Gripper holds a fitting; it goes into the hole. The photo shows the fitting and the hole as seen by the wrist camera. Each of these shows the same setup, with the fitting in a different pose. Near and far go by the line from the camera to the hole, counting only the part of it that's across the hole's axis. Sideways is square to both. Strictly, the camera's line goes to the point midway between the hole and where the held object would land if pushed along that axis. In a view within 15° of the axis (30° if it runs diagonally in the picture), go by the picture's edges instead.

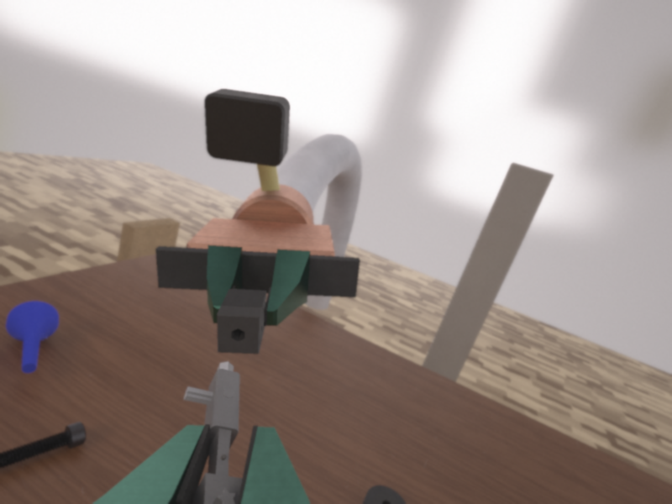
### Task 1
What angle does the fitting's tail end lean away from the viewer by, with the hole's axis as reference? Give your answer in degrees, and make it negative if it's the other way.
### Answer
3
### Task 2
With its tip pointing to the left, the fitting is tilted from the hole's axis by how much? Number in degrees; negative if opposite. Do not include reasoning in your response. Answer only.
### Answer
10
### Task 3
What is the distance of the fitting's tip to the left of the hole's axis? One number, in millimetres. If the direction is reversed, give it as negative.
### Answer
0.5
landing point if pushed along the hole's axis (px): [237, 331]
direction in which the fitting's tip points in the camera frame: [-0.19, -0.43, 0.88]

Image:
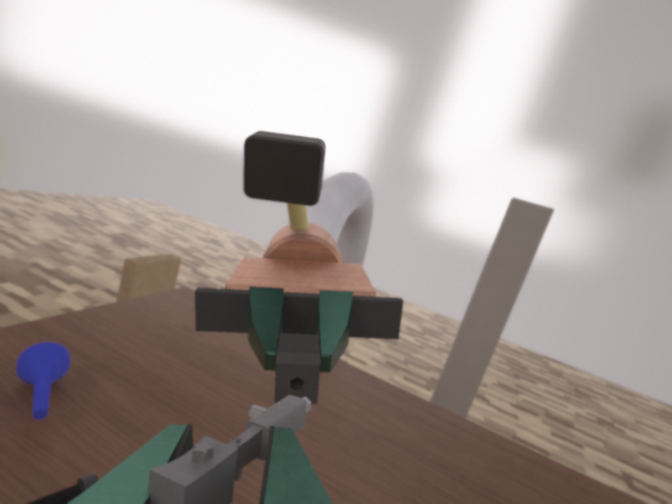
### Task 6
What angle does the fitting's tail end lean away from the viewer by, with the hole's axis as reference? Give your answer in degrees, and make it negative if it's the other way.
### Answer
-13
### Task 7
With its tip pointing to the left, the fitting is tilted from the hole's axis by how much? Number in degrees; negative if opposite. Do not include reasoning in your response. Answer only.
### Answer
-28
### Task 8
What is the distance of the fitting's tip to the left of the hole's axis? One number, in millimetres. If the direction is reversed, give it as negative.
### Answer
-3.0
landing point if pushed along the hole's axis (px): [305, 381]
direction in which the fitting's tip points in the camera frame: [0.40, 0.00, 0.91]

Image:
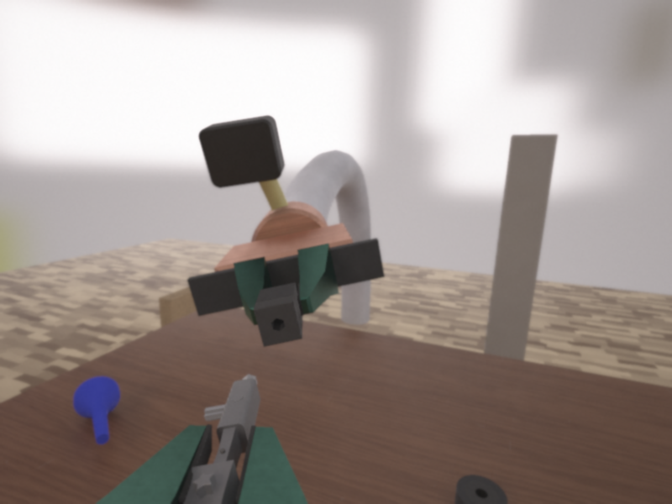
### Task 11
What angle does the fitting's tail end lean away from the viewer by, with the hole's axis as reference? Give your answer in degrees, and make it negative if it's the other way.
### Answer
0
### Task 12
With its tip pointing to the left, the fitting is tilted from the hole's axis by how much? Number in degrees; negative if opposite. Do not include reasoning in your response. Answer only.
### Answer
-1
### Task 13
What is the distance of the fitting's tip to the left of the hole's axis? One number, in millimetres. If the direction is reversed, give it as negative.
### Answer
5.4
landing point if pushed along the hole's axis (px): [259, 343]
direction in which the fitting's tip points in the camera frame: [-0.04, -0.25, 0.97]

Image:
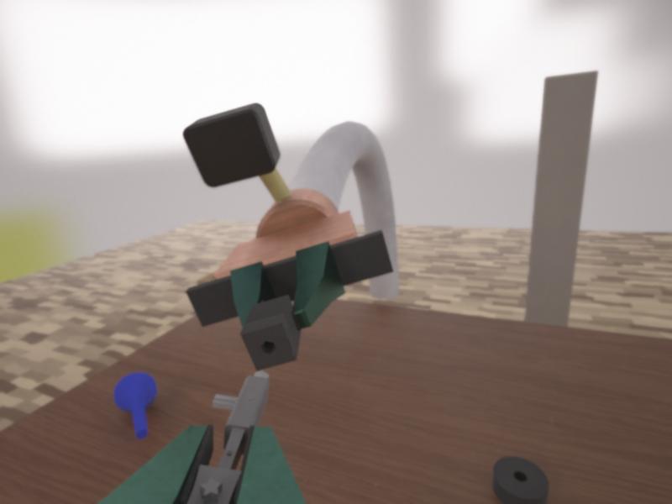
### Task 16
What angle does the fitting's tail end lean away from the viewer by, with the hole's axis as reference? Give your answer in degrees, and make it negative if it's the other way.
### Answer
0
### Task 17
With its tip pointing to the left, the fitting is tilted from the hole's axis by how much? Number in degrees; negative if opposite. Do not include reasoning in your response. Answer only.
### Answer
-3
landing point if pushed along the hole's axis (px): [268, 352]
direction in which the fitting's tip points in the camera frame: [0.05, -0.30, 0.95]

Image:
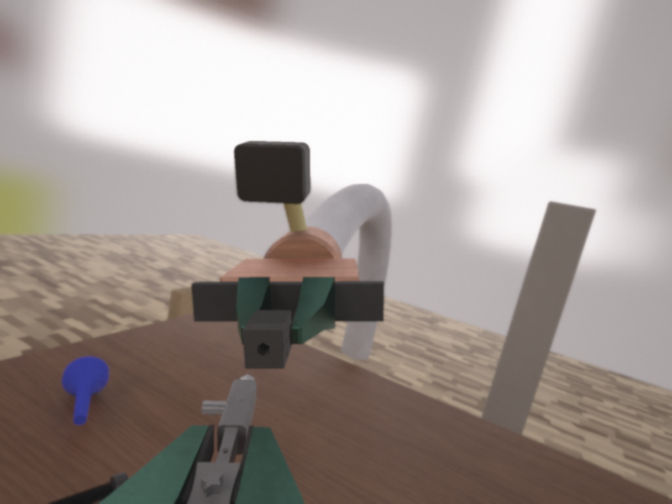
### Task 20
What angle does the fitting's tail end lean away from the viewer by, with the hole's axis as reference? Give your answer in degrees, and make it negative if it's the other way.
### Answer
1
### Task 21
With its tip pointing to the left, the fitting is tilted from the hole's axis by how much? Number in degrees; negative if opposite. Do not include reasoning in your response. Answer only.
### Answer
6
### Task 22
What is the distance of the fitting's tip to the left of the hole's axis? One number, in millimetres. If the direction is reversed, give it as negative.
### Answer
0.1
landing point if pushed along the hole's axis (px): [263, 349]
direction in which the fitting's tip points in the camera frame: [-0.06, -0.24, 0.97]

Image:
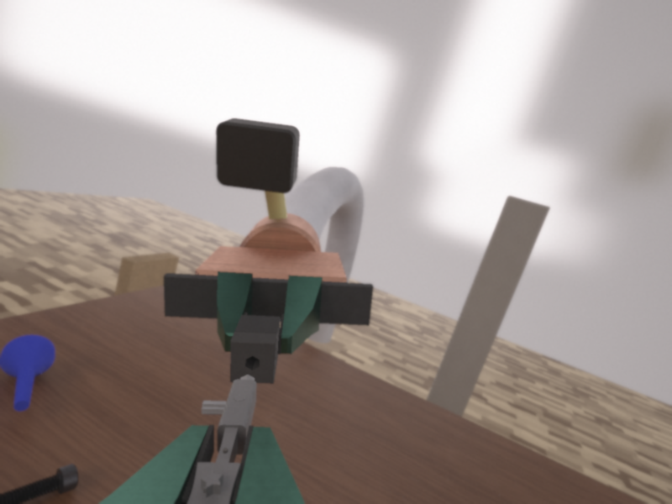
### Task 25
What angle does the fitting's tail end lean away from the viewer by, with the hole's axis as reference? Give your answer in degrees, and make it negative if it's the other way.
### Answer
0
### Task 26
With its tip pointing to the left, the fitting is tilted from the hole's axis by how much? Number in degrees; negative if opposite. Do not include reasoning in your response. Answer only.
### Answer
0
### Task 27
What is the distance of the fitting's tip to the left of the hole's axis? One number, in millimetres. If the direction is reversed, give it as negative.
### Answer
0.0
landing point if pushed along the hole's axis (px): [252, 363]
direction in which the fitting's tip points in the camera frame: [-0.06, -0.24, 0.97]

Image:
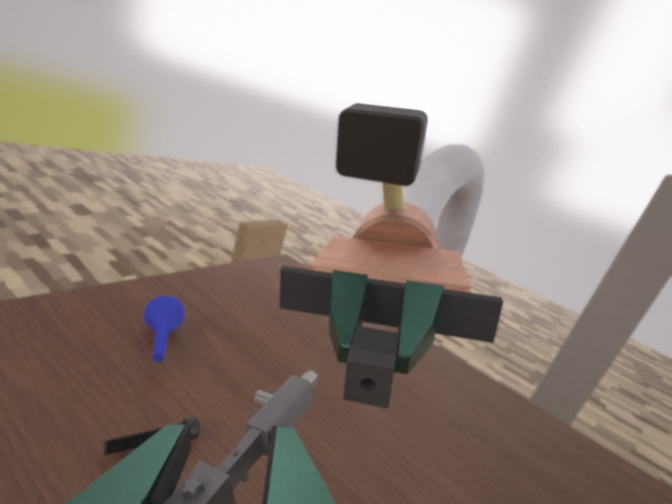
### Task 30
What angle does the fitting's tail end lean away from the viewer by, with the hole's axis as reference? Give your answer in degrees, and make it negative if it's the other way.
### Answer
9
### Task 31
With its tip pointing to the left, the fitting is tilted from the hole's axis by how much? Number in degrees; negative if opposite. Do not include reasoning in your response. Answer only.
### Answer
-15
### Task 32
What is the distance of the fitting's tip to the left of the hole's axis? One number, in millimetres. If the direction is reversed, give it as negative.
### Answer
18.0
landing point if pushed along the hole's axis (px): [318, 362]
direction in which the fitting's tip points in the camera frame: [0.48, -0.35, 0.81]

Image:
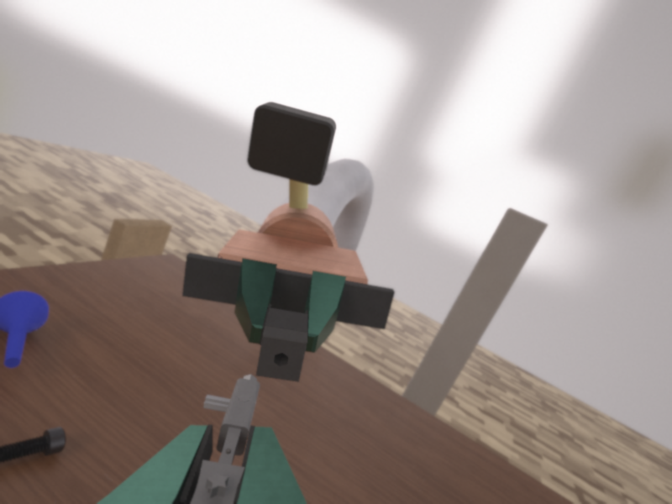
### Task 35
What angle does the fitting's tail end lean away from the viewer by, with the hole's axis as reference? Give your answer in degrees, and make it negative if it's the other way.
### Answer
-2
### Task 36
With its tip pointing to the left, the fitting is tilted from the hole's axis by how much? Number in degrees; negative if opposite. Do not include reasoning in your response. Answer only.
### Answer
-1
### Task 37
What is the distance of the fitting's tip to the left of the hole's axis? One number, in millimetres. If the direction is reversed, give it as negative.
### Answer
9.1
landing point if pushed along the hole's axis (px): [254, 363]
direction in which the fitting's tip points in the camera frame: [-0.04, -0.25, 0.97]
